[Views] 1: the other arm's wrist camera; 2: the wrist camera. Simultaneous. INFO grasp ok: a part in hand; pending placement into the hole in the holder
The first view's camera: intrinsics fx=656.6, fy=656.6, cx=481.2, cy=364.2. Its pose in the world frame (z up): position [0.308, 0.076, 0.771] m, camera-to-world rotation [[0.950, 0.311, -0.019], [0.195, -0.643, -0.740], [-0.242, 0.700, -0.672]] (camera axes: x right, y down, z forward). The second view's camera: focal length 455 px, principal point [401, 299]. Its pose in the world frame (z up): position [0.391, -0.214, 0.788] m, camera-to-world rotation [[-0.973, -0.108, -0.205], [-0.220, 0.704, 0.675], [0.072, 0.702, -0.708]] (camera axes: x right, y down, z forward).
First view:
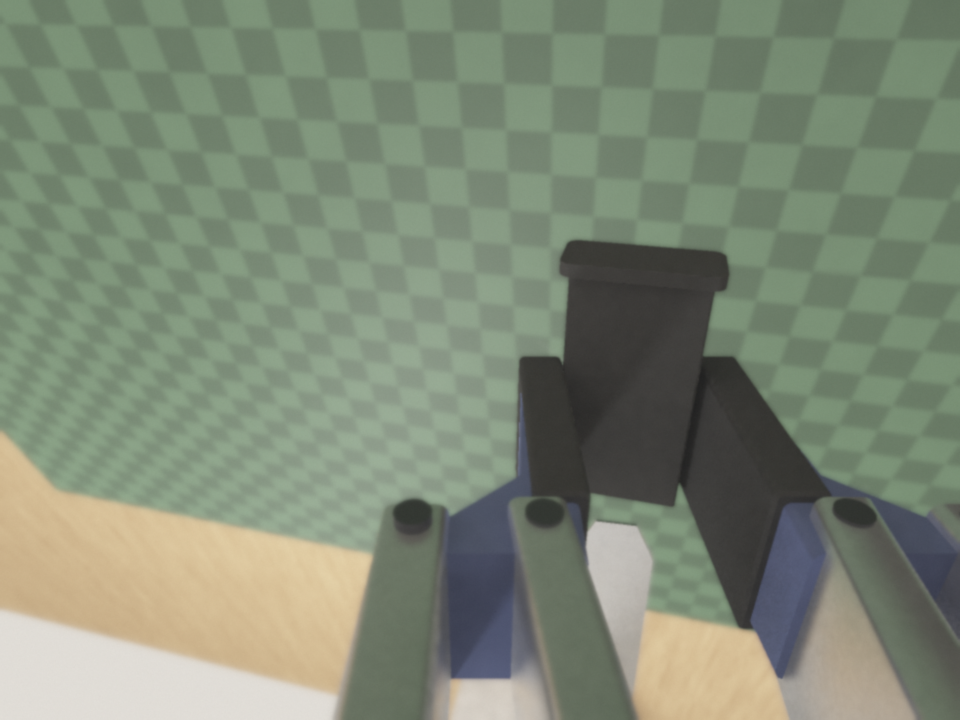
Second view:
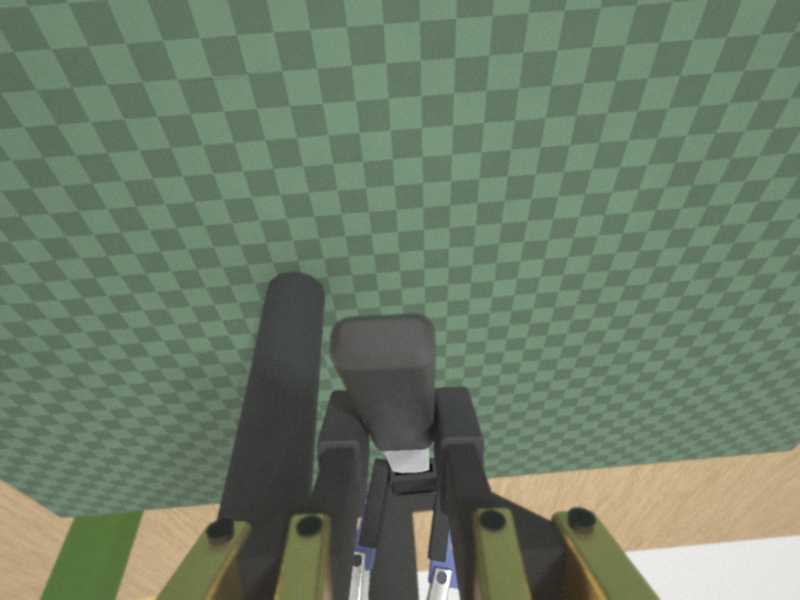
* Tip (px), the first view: [616, 522]
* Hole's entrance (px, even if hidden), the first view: [615, 484]
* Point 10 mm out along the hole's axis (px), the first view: [609, 524]
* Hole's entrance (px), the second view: [413, 469]
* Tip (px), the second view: [411, 471]
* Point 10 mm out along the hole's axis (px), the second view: [413, 465]
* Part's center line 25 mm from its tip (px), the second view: [409, 461]
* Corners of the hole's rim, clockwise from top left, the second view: [394, 466], [432, 463], [433, 471], [395, 475]
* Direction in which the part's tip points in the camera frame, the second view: [0.05, 0.49, 0.87]
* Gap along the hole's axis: 7.5 mm
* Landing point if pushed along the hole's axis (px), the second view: [411, 474]
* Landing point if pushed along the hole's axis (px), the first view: [620, 491]
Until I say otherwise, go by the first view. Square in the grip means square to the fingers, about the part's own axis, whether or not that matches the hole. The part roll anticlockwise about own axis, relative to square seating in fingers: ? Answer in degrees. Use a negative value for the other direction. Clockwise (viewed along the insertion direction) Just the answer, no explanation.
0.0
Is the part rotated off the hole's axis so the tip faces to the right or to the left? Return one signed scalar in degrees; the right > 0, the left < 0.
-1.3
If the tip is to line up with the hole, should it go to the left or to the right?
Left
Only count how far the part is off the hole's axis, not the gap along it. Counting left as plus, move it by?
1.1 mm
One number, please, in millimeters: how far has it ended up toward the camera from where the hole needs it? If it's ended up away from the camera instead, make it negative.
+1.9 mm
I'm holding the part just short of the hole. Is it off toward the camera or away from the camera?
It's off toward the camera.
